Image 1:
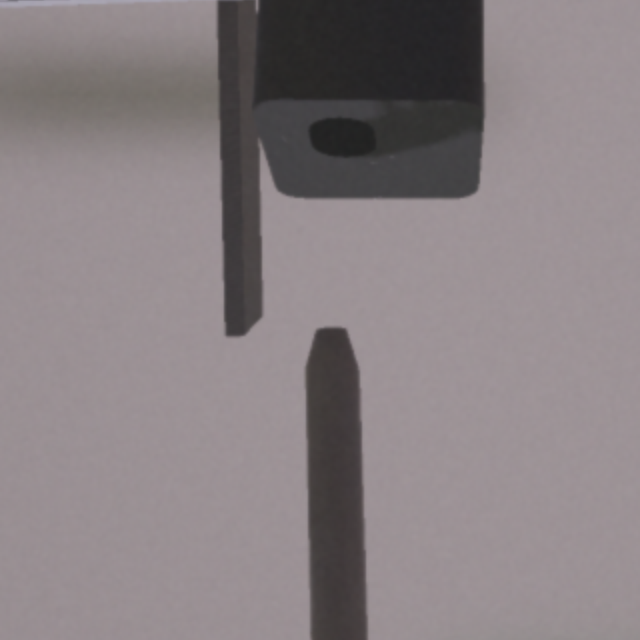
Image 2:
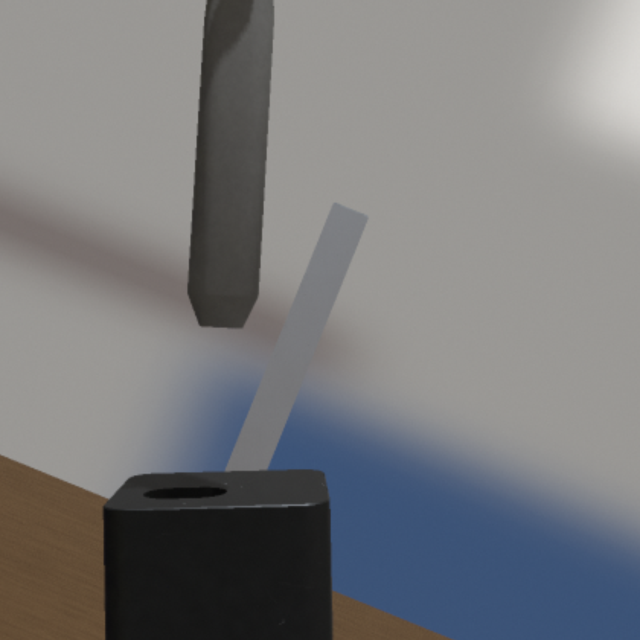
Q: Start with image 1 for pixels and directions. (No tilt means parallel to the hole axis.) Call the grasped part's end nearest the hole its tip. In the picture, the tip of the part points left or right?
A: left
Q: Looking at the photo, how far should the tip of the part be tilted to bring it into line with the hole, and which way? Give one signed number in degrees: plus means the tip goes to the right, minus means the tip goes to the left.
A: 3°
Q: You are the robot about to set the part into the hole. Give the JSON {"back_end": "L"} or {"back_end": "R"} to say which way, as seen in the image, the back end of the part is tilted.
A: {"back_end": "R"}
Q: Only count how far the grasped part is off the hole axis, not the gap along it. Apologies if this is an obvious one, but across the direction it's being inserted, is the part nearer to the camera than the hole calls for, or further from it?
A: further
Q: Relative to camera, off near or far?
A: Far
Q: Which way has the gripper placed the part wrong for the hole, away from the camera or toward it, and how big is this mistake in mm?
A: Away from the camera, 4.9 mm.
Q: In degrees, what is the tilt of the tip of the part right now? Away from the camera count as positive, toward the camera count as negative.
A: -4°
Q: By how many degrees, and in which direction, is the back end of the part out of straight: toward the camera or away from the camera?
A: 4°, away from the camera
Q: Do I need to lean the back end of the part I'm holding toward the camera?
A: Yes.
